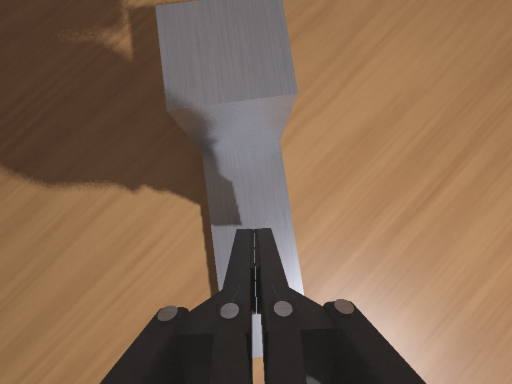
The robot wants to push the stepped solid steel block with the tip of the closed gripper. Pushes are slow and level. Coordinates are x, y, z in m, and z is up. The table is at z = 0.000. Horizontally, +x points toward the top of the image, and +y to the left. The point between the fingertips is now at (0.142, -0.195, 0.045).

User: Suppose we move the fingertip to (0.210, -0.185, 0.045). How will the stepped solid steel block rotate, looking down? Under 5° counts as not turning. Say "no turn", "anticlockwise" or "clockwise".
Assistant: no turn
